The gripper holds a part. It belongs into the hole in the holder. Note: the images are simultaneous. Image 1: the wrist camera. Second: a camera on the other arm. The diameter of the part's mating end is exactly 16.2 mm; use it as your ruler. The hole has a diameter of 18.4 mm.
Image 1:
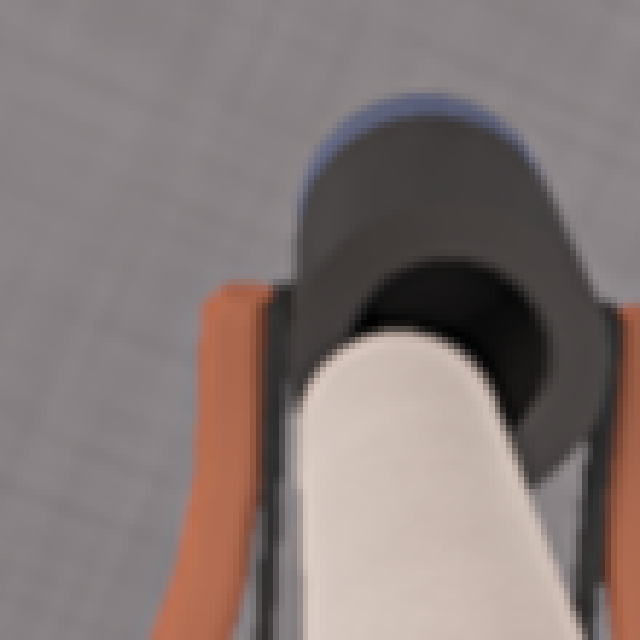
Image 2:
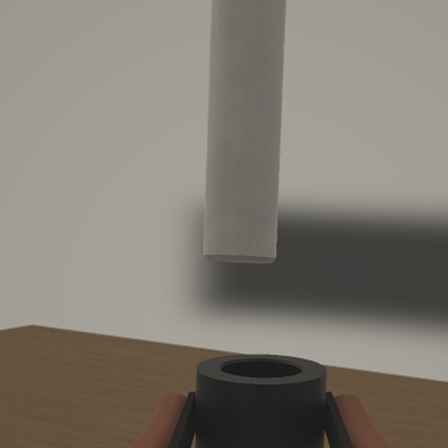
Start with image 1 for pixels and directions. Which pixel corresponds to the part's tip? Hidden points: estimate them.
(397, 428)

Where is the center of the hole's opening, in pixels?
(449, 359)

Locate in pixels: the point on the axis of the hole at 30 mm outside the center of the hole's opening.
(466, 453)

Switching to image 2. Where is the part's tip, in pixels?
(239, 261)

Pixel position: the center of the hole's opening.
(261, 367)

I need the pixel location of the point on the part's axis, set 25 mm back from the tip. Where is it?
(243, 148)

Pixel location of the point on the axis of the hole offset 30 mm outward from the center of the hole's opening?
(264, 234)

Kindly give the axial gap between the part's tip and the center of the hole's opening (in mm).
24 mm

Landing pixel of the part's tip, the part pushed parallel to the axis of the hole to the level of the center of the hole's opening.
(237, 366)

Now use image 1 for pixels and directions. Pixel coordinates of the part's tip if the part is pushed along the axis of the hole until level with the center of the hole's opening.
(390, 355)

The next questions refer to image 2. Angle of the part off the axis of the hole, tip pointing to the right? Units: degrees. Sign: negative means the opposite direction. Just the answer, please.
-1.0

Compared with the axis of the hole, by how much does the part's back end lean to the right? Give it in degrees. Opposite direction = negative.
1.0

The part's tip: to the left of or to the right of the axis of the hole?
left

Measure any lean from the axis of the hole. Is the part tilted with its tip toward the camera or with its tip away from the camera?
It's tilted 3.0° with its tip toward the camera.
